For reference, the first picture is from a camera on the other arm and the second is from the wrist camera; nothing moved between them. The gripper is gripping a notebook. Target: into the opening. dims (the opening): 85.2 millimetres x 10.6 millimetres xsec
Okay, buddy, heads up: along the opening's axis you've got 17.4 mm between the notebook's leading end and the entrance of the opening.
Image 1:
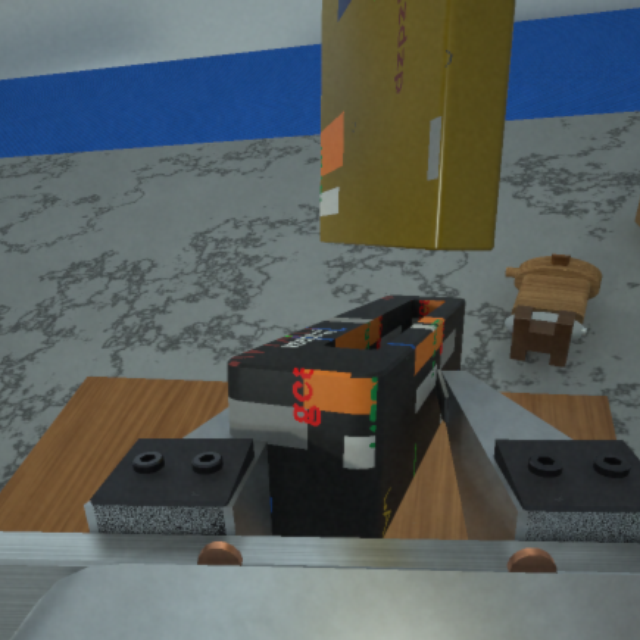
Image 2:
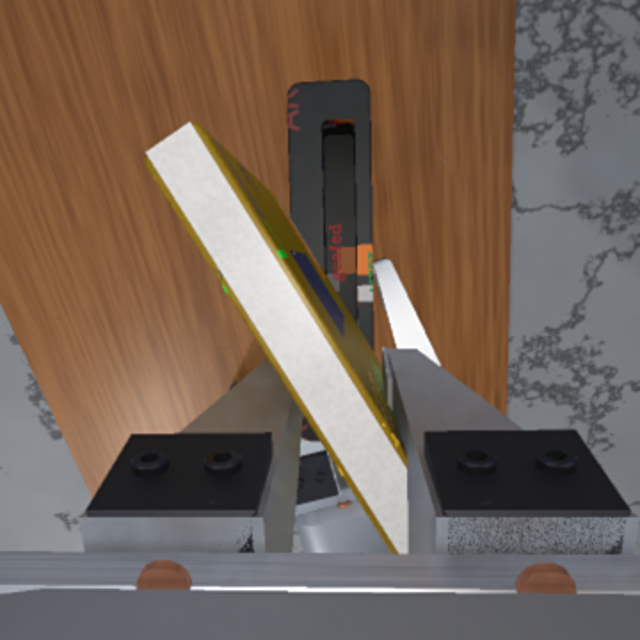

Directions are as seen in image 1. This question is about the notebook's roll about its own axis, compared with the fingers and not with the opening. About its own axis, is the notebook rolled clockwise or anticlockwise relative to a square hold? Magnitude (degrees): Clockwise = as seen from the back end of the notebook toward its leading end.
anticlockwise, 30°
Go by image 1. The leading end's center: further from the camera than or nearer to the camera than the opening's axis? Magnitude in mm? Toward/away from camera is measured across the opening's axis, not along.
nearer, 19.6 mm
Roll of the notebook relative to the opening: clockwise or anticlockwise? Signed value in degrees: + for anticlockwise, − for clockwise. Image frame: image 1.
+30
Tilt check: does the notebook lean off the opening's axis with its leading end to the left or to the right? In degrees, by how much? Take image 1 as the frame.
0°
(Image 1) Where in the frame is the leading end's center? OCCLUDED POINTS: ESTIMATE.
(378, 245)
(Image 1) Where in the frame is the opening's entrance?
(400, 317)
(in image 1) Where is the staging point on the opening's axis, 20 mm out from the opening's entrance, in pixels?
(404, 232)
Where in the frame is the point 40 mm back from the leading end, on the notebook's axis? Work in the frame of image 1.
(386, 21)
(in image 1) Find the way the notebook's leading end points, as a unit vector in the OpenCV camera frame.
[-0.01, 0.96, 0.27]
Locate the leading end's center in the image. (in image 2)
(338, 324)
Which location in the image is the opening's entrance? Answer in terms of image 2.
(340, 256)
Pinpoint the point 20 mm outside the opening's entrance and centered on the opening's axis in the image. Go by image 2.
(340, 256)
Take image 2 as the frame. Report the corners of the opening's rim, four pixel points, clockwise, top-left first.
(321, 120), (354, 118), (359, 386), (327, 387)
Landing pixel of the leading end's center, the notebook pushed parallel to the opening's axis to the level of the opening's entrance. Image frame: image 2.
(339, 319)
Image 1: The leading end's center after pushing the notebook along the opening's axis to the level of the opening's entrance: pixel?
(375, 329)
